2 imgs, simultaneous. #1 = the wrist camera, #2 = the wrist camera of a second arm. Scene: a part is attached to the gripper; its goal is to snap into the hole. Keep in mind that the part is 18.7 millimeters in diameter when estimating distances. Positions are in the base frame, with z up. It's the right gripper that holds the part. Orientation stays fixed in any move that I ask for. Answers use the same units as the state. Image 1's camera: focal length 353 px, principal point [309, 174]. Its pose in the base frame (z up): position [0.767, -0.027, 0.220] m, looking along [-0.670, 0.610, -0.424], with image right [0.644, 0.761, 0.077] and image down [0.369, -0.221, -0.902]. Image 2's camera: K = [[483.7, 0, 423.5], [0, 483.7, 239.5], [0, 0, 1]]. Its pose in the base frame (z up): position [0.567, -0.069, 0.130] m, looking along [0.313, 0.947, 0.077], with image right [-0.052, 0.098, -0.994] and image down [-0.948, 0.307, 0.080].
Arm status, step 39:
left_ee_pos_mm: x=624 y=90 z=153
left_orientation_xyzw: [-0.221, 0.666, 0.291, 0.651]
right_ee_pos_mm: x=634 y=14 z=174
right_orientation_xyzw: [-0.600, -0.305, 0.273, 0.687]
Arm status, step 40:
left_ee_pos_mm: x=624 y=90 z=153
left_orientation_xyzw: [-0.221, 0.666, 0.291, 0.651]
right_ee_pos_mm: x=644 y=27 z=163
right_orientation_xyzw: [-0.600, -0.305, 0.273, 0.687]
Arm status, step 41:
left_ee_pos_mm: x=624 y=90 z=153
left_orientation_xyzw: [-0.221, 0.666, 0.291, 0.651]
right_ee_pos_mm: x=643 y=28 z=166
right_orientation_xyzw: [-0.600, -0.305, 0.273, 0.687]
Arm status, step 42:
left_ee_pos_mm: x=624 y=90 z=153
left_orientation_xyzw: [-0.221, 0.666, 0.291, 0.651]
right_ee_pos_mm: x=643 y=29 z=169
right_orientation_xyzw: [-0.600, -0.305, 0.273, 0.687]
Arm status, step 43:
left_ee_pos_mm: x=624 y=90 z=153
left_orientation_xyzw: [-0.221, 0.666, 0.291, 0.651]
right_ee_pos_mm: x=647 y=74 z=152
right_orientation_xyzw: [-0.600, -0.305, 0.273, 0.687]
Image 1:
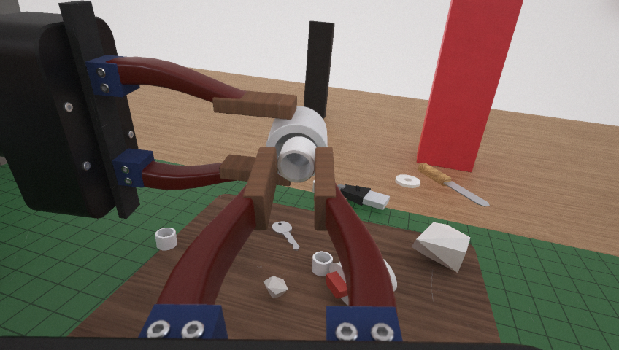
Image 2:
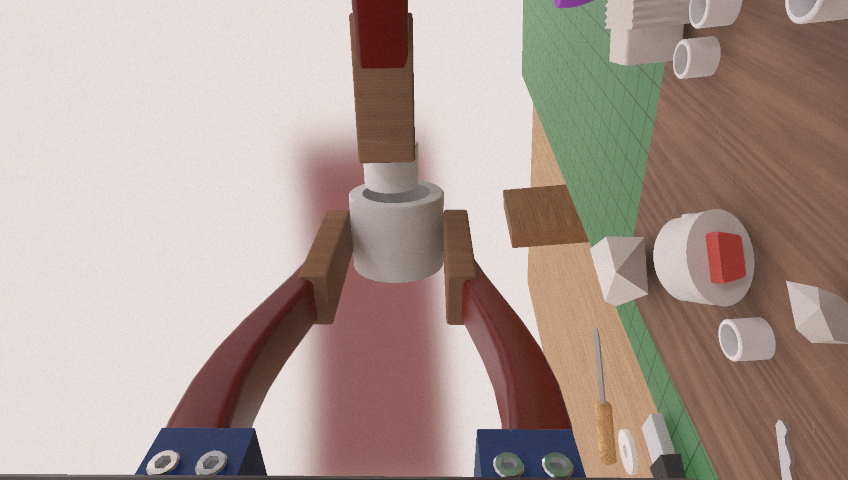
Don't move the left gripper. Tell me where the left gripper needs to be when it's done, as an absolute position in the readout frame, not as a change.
x=624 y=90 z=153
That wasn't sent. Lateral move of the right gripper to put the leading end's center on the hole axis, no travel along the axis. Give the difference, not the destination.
x=-1 y=-1 z=-2
